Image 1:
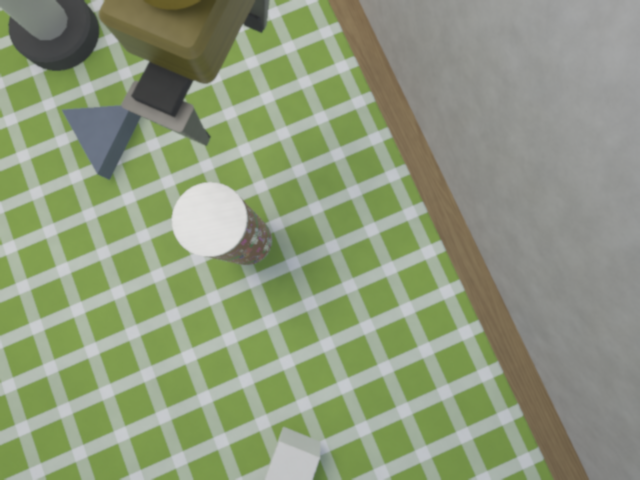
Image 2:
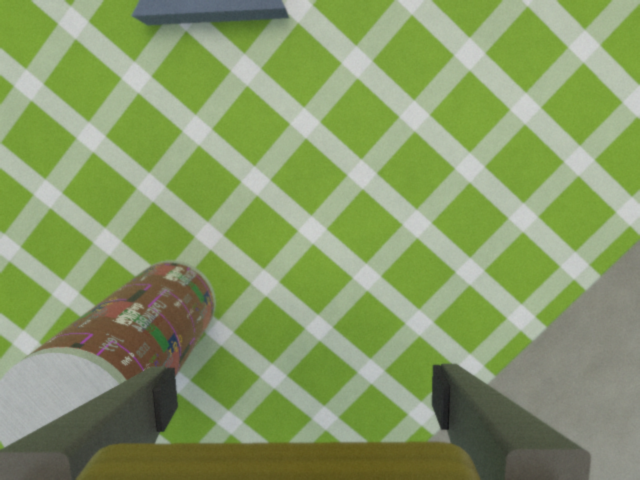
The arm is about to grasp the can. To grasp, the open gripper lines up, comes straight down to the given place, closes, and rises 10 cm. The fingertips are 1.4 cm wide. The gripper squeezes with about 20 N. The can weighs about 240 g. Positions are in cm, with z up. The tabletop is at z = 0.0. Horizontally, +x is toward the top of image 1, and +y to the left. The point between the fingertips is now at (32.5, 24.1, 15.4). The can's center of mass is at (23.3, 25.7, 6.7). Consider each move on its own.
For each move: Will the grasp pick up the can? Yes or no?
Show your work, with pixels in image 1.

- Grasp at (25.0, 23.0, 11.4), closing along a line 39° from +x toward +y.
Open fingertips: (220, 161) and (284, 241)
Their height above the table: 11.4 cm
Way in: clear.
The fingers overlap it by 2.0 cm from their tips.
They only catch its edge, so the first finger pushes it aside.
Answer: No

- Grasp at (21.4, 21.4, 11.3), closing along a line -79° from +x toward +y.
Open fingertips: (220, 258) and (325, 238)
Their height above the table: 11.3 cm
Way in: a finger hits the can at (211, 255).
Answer: No
